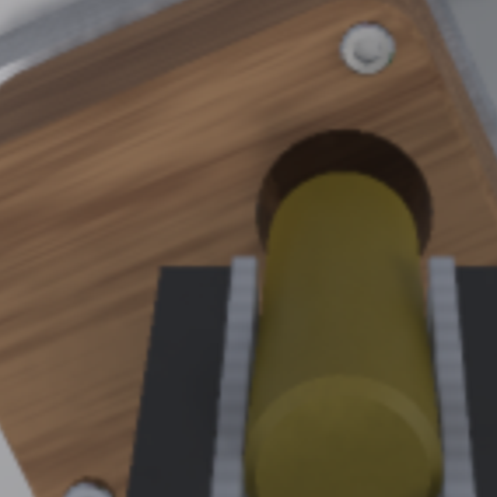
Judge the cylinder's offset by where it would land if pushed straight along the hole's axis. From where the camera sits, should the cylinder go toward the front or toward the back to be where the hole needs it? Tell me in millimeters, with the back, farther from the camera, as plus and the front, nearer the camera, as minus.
-1 mm
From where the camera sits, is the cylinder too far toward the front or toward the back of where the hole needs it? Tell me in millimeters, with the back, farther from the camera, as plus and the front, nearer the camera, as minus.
+1 mm
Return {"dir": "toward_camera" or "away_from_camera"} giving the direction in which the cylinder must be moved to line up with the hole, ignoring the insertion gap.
{"dir": "toward_camera"}
